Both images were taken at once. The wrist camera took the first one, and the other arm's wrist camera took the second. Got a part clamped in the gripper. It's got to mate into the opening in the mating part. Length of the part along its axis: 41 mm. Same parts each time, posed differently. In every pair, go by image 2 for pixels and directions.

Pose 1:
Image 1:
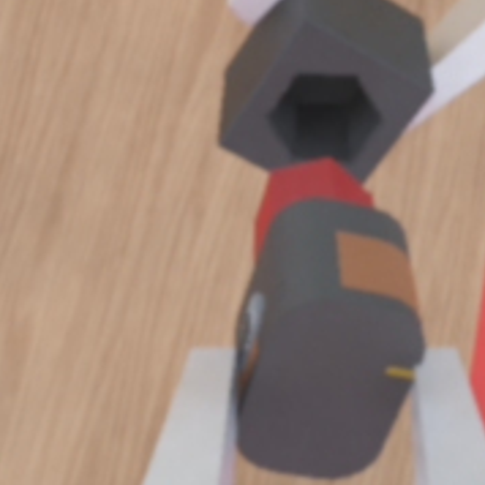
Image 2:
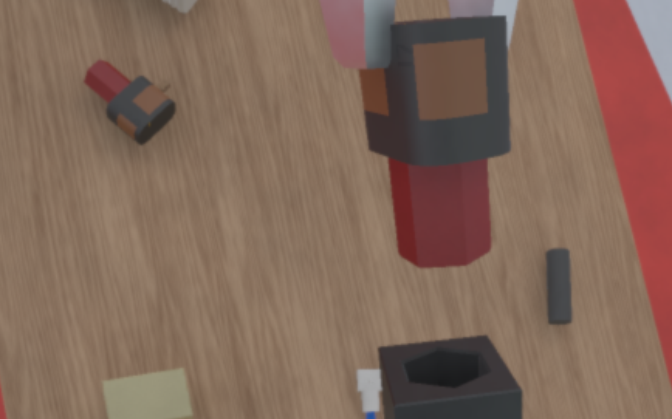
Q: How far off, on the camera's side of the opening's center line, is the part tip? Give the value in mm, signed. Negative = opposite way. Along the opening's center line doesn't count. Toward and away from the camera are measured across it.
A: -2.2

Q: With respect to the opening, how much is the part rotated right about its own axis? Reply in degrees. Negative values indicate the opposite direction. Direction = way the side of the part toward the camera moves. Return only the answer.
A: +16
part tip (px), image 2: (445, 254)
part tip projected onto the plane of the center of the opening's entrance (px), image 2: (449, 361)

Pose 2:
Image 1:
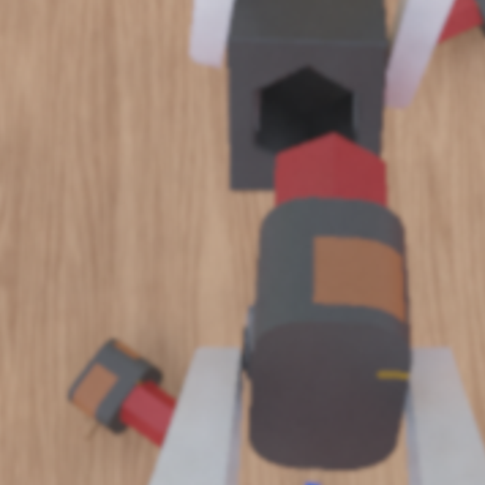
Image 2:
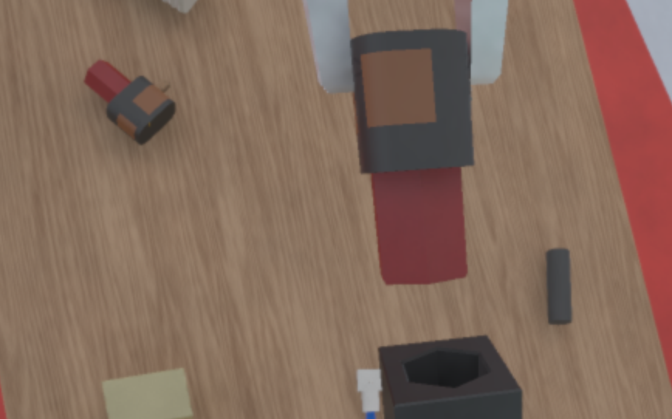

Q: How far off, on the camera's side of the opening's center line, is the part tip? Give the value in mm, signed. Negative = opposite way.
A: +1.8

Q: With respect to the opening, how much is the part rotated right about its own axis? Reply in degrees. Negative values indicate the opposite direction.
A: -2
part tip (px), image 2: (423, 278)
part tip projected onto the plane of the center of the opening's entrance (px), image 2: (428, 371)

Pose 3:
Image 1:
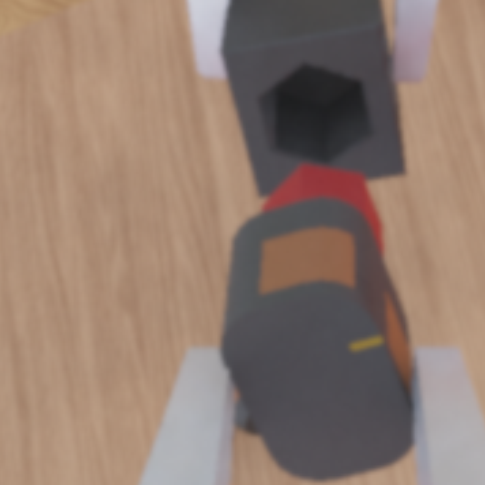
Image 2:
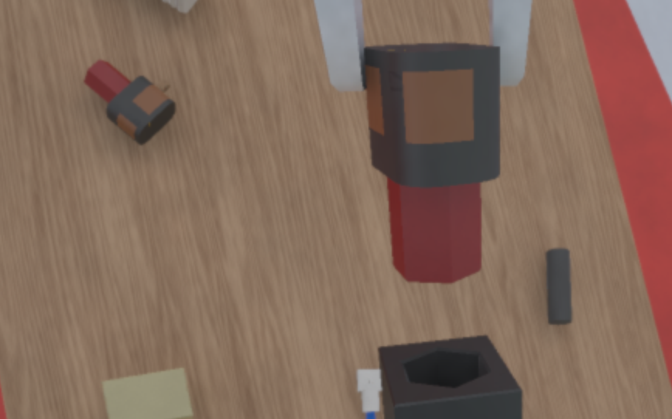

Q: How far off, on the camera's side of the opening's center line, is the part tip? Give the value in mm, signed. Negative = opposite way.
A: -5.3

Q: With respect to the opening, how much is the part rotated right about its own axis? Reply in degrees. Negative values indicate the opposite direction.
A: +8
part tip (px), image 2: (436, 269)
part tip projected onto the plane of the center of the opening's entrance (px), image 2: (440, 355)

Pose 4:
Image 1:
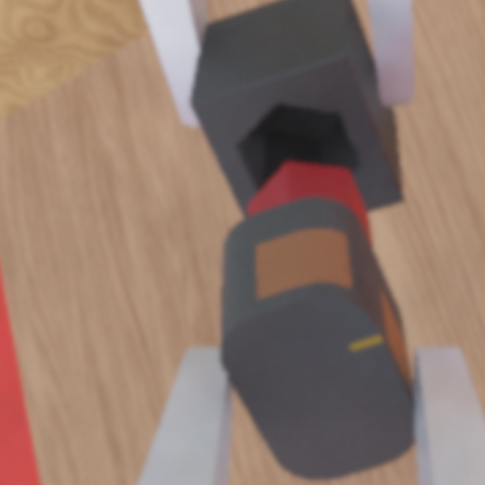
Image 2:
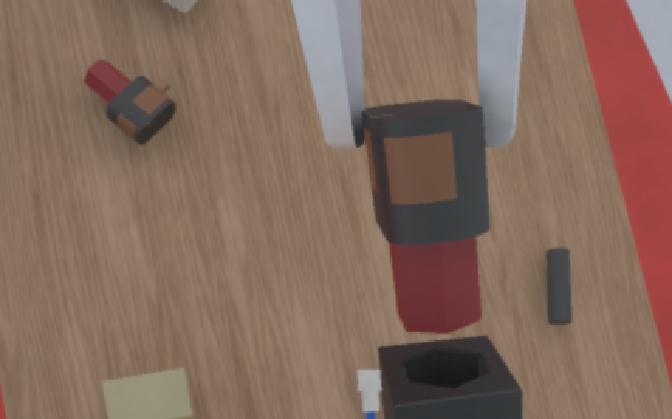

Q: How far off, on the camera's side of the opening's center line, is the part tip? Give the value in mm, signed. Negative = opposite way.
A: -3.7

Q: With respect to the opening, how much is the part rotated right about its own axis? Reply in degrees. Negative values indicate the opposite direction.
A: +1
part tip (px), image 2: (439, 318)
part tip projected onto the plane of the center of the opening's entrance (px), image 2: (440, 358)

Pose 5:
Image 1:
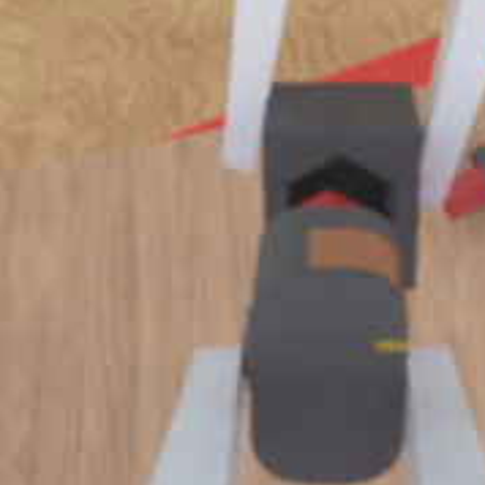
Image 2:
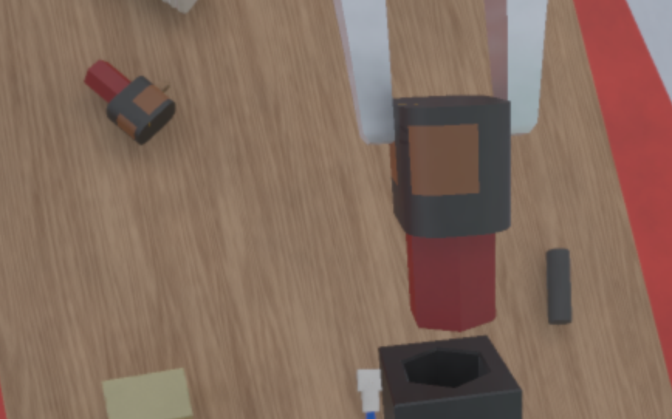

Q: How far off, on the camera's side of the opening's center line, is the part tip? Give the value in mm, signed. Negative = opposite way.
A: -1.1

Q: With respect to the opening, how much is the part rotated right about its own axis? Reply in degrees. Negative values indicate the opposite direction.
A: -1
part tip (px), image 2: (452, 317)
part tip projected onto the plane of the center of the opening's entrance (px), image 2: (453, 363)
